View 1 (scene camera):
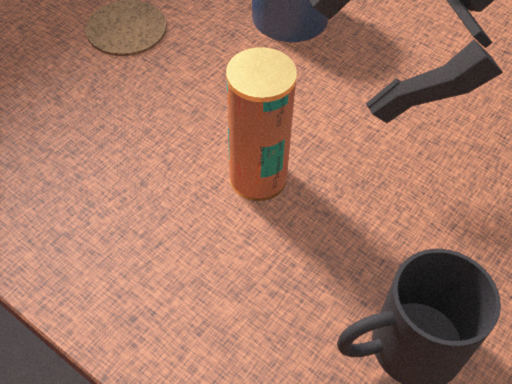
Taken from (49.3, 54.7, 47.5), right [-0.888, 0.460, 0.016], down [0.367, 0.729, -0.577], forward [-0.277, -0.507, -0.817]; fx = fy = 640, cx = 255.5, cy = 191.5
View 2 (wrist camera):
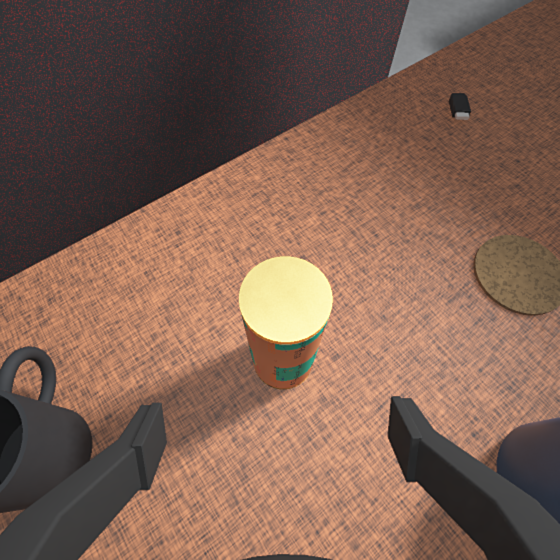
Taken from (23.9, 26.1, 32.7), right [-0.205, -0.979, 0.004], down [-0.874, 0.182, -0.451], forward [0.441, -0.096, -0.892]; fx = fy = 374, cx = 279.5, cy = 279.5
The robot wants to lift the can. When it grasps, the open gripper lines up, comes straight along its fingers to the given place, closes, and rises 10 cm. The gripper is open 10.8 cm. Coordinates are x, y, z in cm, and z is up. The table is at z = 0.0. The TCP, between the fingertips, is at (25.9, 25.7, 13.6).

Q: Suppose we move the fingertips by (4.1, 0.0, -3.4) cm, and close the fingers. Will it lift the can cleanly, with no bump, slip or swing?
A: No.

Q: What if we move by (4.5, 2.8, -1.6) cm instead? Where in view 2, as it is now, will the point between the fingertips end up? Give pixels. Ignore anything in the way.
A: (213, 350)

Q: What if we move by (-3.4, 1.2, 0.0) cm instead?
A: (266, 504)

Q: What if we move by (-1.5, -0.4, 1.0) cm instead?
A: (292, 450)
